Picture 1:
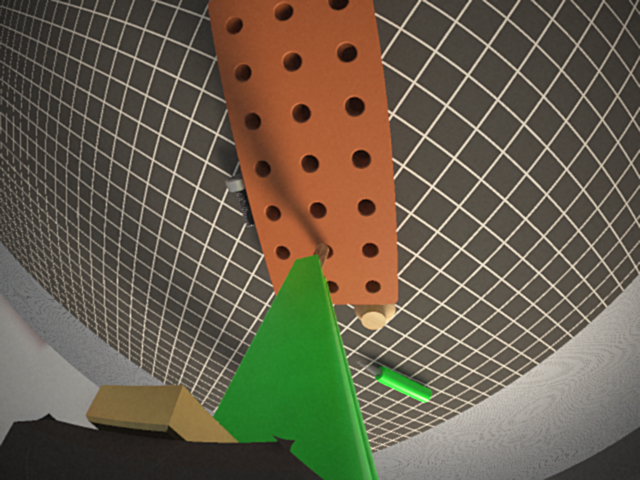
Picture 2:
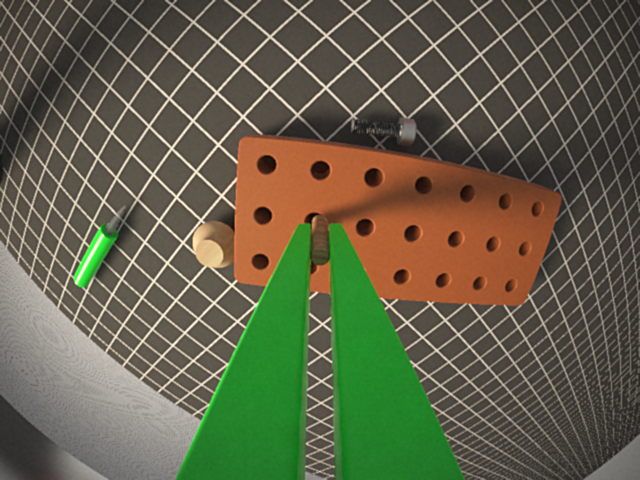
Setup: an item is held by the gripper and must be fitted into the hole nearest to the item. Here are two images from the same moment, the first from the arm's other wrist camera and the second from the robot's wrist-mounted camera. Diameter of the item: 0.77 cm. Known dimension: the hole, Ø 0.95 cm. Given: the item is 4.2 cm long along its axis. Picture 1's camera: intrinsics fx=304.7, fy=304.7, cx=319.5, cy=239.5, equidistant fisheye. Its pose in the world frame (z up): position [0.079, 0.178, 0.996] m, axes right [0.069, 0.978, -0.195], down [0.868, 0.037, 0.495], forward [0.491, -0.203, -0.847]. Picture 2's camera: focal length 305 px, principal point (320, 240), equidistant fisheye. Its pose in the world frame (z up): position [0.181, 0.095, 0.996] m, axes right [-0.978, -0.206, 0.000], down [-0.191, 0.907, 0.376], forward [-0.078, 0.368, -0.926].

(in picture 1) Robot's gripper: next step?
Move the item 1.7 mm right and 2.2 mm to the far side. Then guide it straight in.
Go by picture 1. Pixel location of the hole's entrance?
(324, 251)
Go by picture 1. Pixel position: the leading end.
(322, 248)
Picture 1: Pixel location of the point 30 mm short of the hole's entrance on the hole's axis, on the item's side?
(313, 282)
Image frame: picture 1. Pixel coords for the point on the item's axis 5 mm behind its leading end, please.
(320, 253)
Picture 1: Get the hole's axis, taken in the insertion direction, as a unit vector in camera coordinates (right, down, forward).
[0.19, -0.49, 0.85]
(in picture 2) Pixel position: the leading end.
(319, 221)
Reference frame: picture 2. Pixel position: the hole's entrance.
(314, 221)
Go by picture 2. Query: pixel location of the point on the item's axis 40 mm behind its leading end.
(319, 254)
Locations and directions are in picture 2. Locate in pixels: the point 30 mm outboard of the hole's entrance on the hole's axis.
(313, 244)
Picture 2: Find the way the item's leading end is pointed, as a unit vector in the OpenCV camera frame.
[0.00, -0.38, 0.93]
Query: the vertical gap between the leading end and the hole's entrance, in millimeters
1.2 mm
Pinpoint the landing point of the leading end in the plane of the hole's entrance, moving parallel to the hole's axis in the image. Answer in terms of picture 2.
(319, 220)
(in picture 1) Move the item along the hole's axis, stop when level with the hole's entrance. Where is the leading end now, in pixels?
(322, 247)
